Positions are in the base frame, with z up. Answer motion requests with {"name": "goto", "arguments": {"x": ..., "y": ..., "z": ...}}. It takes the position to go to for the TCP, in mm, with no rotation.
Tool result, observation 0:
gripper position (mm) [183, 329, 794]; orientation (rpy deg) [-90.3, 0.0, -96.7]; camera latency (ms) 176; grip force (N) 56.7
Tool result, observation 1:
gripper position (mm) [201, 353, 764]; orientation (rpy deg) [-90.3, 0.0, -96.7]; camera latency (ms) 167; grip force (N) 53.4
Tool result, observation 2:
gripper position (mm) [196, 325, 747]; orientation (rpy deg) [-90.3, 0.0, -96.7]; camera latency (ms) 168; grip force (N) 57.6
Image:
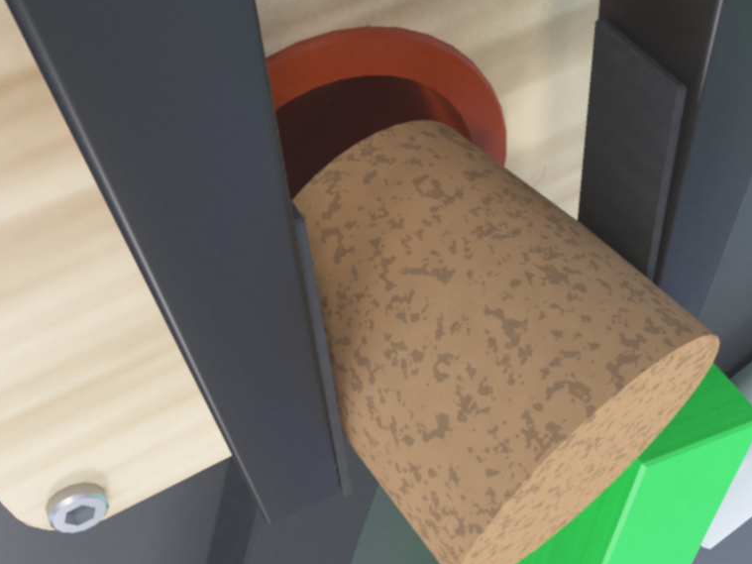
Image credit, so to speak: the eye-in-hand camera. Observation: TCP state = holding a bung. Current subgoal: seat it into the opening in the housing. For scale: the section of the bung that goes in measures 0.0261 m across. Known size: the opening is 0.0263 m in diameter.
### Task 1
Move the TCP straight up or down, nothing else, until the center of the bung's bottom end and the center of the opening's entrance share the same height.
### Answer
{"name": "goto", "arguments": {"x": 196, "y": 325, "z": 742}}

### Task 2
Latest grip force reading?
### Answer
57.6 N

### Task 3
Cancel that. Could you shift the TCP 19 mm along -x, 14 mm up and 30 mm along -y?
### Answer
{"name": "goto", "arguments": {"x": 177, "y": 295, "z": 761}}

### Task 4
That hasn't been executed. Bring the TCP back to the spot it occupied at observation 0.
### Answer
{"name": "goto", "arguments": {"x": 183, "y": 329, "z": 794}}
